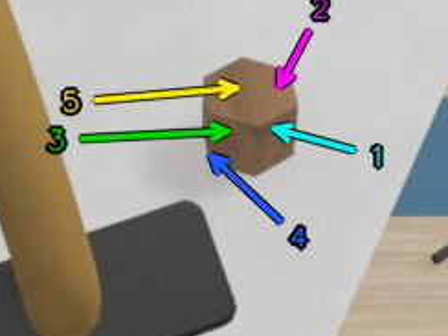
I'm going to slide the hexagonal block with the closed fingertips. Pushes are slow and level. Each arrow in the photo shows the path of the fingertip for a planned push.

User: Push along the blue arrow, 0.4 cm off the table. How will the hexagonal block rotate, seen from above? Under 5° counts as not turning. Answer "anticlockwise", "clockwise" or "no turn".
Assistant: clockwise
